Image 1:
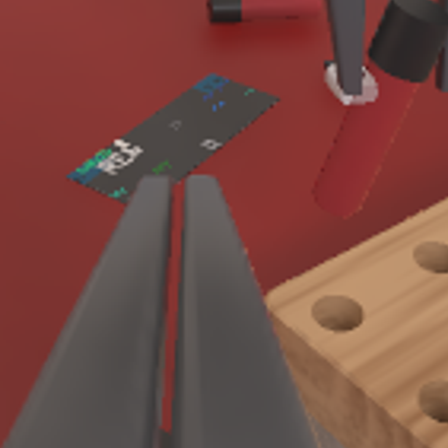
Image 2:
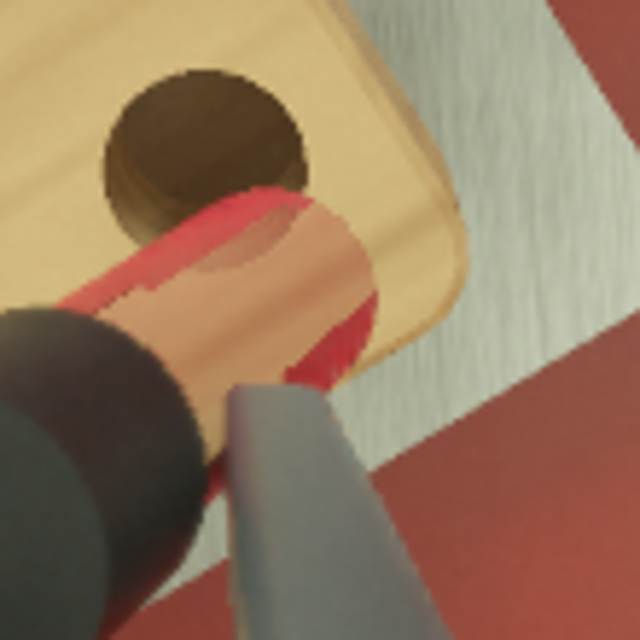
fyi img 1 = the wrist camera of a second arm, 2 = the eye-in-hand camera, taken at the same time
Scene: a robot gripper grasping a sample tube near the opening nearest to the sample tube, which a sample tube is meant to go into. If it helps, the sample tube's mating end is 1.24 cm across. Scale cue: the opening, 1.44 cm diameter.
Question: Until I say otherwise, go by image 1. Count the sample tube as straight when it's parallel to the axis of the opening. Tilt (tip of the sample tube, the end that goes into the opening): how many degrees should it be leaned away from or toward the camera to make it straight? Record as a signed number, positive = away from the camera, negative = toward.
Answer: 3°
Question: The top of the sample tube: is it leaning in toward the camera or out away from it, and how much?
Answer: Out away from the camera, 3 degrees
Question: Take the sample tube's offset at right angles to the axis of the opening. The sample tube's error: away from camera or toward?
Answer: Toward the camera.
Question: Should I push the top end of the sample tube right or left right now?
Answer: Left
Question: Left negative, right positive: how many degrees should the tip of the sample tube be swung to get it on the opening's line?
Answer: 14°
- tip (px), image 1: (335, 202)
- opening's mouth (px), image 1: (337, 312)
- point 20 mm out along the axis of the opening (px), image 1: (347, 255)
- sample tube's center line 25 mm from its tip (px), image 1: (373, 117)
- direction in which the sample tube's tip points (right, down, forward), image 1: [-0.29, 0.78, 0.56]
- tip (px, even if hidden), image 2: (276, 291)
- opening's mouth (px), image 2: (204, 171)
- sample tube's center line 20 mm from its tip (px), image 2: (176, 369)
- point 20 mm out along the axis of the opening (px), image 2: (196, 229)
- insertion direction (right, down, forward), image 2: [0.05, -0.27, 0.96]
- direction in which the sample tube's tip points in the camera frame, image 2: [0.31, -0.24, 0.92]
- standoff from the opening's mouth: 36.9 mm
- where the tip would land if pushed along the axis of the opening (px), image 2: (277, 175)
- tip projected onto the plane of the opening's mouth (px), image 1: (319, 313)
